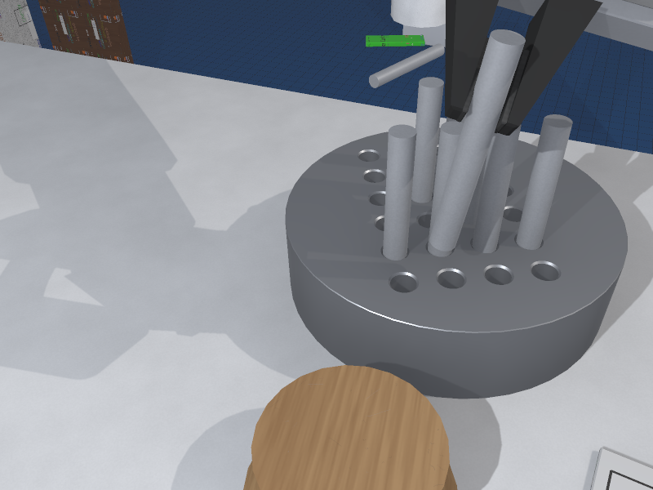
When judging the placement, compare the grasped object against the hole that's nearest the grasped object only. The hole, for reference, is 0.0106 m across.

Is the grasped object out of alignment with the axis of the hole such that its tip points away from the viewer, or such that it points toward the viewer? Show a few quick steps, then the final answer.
Tip at (442, 241)
50 mm back along its center line: (477, 132)
If it were straight, that would be at (457, 126)
The difference has a component of 2.9 px toward the viewer
At about 1.47 px/mm, that's 2.9 / 1.47 = 2.0 mm
Its top leans asin(2.0 / 50) = 2° that way, so its tip points away from the viewer
Answer: away
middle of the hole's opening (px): (451, 278)
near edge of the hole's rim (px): (450, 287)
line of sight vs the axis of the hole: 48°
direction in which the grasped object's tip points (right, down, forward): [-0.10, 0.72, 0.69]
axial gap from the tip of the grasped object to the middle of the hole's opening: 17.6 mm
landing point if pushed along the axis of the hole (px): (438, 275)
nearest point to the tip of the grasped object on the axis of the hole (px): (456, 244)
